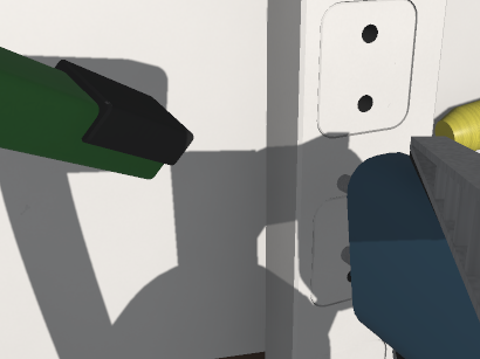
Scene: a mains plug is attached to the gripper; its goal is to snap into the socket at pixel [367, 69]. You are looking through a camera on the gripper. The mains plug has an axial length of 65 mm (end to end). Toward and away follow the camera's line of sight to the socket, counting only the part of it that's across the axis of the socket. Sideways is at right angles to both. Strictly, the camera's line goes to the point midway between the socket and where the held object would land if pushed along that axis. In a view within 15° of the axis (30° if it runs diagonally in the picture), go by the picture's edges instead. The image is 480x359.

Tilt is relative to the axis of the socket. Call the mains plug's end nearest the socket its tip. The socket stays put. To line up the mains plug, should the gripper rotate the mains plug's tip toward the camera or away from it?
Rotate the tip 5.8° toward the camera.
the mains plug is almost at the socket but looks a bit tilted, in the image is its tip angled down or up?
its tip is angled down.
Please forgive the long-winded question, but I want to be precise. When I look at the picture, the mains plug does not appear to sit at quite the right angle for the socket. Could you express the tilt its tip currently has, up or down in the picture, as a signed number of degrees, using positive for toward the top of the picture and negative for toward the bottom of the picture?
-7.5°
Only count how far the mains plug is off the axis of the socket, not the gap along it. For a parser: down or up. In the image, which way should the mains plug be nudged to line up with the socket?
up
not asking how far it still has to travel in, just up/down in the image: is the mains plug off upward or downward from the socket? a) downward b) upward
a
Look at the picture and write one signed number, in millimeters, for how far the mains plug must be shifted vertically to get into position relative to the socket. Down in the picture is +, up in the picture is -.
-35.3 mm
